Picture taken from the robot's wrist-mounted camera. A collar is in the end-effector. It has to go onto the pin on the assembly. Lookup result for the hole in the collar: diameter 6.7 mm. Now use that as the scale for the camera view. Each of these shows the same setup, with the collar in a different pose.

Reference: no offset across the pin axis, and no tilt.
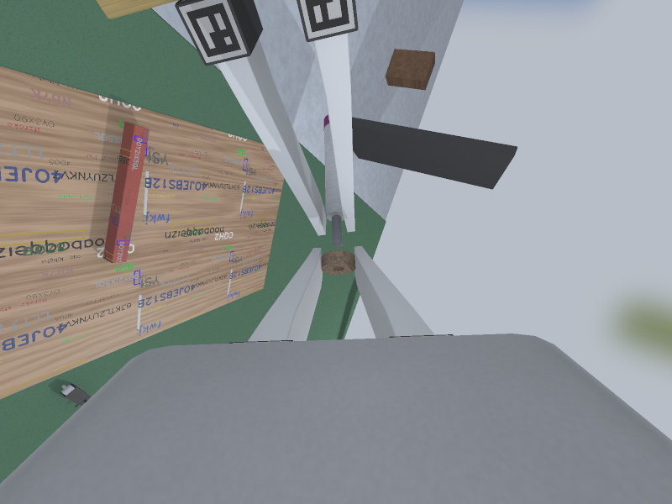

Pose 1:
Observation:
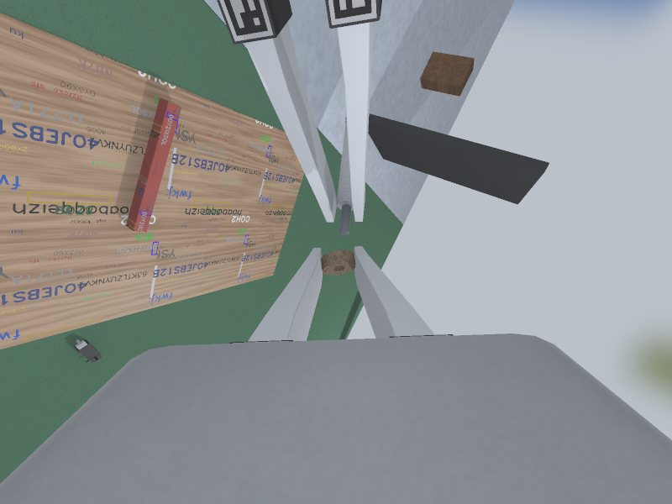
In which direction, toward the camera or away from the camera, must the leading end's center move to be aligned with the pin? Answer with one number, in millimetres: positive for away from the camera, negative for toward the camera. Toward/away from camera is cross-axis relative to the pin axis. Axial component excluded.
1.1

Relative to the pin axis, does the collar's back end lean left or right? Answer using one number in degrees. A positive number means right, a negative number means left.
15

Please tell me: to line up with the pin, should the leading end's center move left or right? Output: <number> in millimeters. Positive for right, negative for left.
2.9

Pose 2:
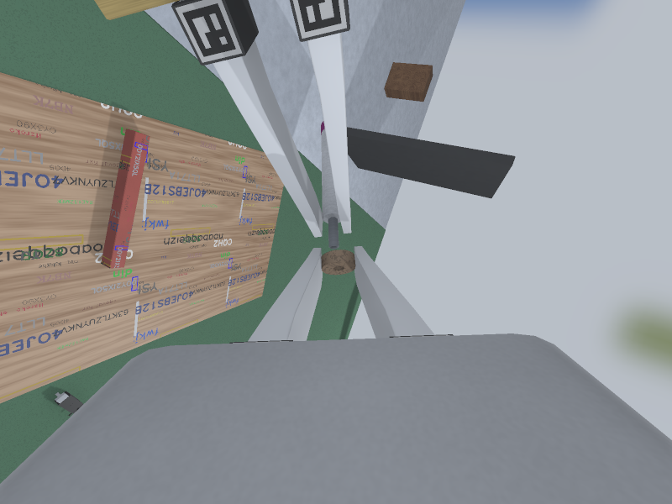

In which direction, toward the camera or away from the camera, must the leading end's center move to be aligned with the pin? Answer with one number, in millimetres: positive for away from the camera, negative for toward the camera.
0.1

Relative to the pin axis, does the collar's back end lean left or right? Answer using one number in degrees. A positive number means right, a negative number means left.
3

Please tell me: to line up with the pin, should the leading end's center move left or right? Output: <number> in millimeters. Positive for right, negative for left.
-2.1

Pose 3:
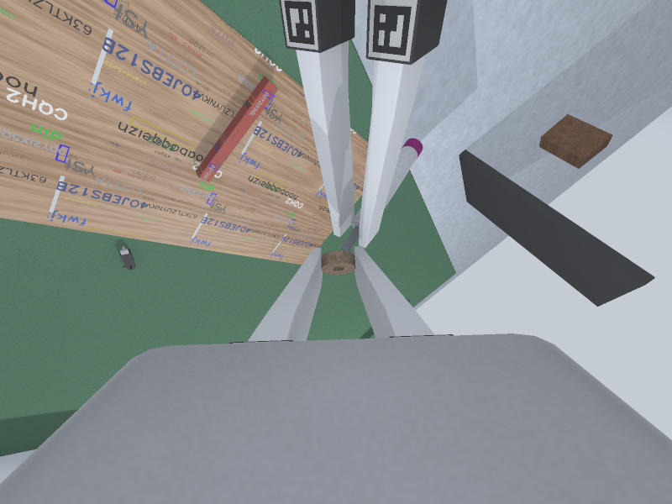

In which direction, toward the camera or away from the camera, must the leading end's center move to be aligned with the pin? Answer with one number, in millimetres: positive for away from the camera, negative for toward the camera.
5.6

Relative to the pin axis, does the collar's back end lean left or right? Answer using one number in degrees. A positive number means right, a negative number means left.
33

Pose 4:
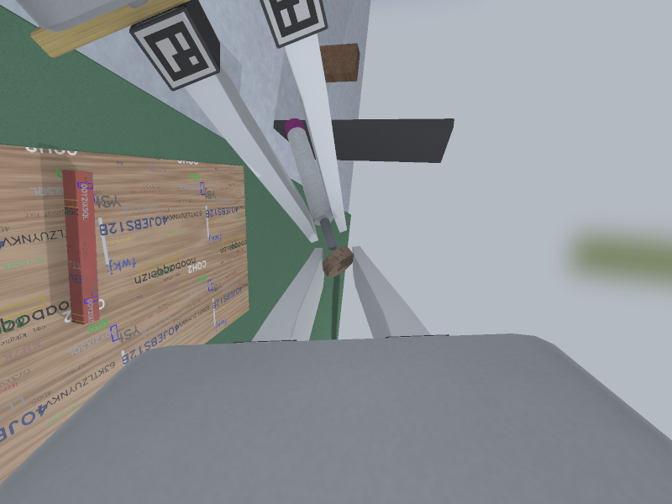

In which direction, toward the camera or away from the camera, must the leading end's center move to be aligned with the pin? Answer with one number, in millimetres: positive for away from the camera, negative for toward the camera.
-1.3

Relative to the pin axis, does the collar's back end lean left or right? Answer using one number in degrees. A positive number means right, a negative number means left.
20

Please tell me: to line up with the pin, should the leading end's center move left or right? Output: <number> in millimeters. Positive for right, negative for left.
1.0

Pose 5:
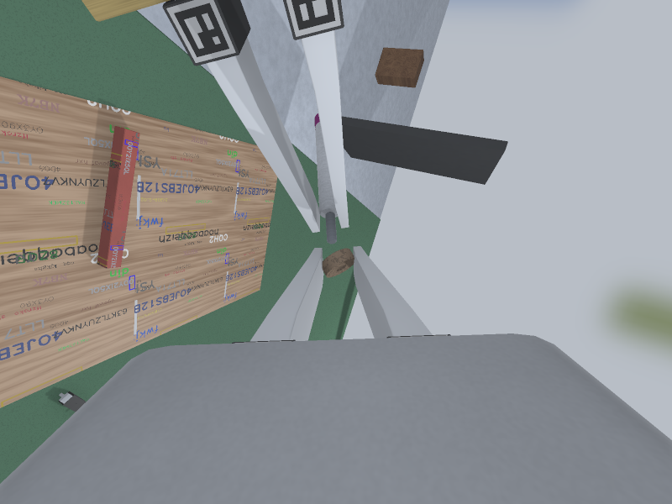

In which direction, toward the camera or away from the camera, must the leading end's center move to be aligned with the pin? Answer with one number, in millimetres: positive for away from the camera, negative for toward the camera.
0.7

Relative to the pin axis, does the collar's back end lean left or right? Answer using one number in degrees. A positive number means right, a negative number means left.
25

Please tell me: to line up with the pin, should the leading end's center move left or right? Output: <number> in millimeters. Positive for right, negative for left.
-1.3

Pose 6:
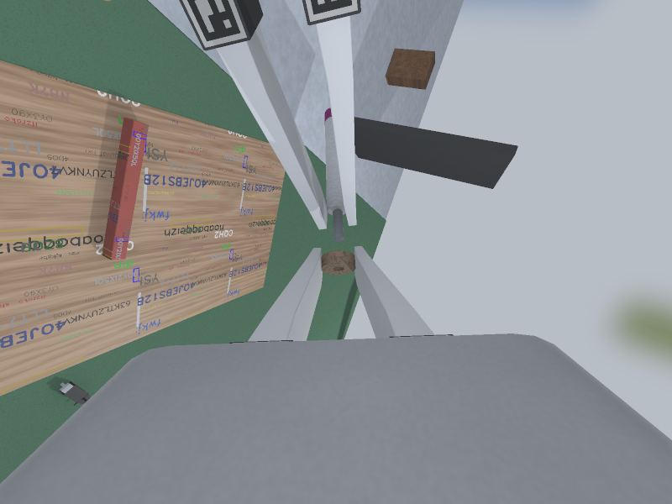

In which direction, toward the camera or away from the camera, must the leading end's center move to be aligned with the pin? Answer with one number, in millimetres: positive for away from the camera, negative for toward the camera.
-3.6

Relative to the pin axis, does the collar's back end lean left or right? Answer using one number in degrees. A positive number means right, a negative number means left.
0

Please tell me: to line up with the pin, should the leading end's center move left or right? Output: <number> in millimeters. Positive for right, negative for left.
0.8

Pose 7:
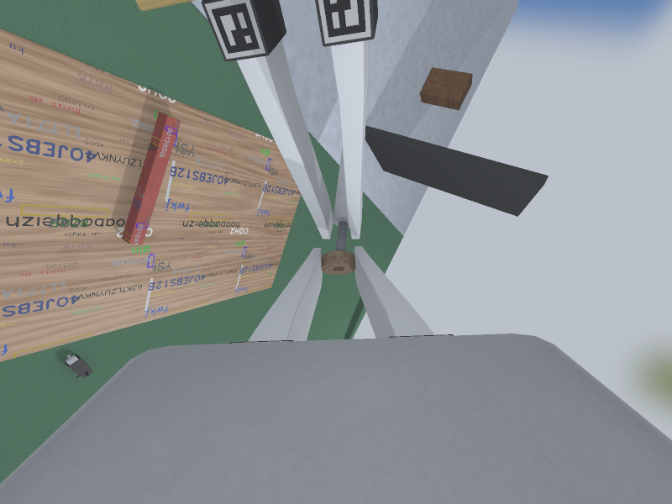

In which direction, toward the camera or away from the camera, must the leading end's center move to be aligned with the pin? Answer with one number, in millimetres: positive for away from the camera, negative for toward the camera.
0.8

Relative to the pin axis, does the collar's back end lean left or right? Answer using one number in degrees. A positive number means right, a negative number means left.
8

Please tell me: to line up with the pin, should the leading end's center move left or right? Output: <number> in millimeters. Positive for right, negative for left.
1.0
